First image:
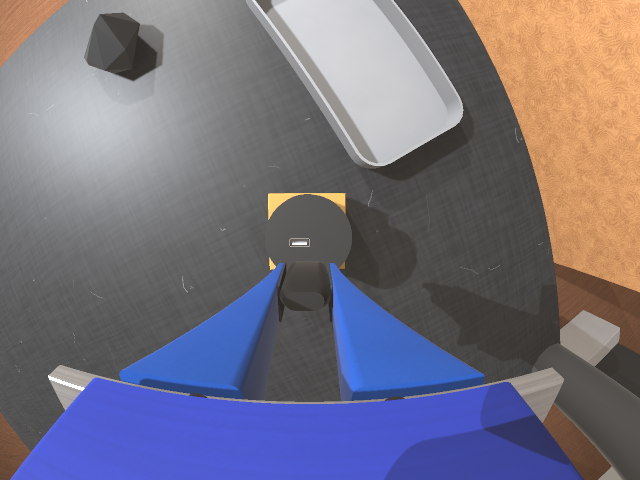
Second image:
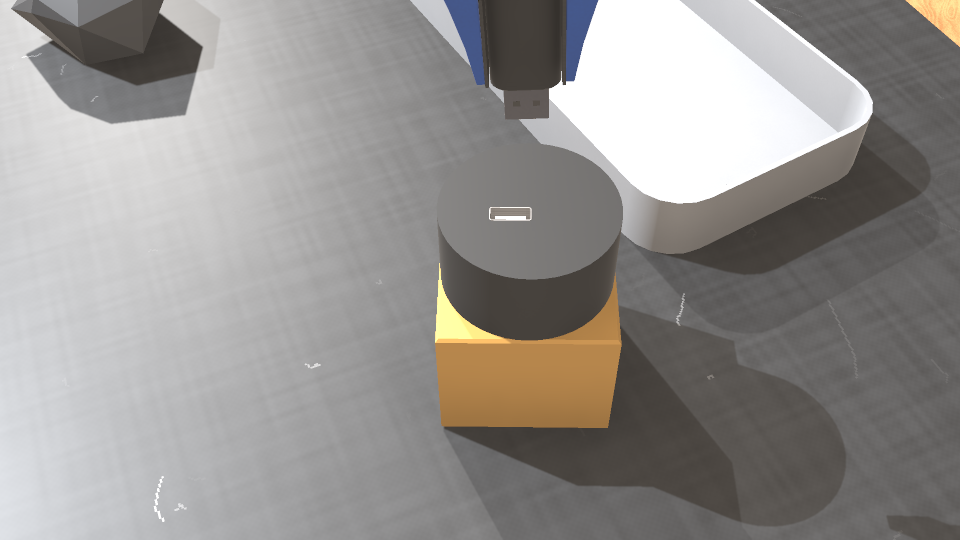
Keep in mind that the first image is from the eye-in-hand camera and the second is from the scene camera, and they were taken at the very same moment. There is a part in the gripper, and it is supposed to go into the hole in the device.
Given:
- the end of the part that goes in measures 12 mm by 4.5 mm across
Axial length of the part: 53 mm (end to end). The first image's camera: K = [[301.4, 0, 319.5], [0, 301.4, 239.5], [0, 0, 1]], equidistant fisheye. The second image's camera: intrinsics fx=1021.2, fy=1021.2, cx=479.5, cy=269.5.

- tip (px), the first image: (307, 265)
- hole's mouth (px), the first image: (299, 242)
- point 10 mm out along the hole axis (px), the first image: (299, 245)
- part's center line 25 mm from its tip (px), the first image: (306, 279)
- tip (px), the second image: (527, 114)
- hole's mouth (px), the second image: (510, 213)
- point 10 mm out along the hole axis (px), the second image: (510, 191)
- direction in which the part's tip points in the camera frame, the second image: [0.06, 0.65, 0.76]
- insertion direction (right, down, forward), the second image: [0.01, 0.64, 0.77]
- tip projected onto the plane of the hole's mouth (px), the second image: (523, 224)
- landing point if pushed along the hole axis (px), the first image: (305, 249)

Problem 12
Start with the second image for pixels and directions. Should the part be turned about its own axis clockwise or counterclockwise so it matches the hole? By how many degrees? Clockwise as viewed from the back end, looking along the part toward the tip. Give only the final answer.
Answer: 0 deg

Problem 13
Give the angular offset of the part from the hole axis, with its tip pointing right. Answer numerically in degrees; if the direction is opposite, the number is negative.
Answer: 3

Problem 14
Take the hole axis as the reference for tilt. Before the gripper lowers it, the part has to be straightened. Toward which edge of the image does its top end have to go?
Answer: Right

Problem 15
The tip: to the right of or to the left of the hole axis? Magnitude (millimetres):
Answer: 4.1 mm right

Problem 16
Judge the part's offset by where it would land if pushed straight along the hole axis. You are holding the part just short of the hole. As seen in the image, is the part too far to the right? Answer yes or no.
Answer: Yes

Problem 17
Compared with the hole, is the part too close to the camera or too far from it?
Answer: Too close

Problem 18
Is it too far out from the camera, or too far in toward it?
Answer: Too far in toward the camera, 4.4 mm.
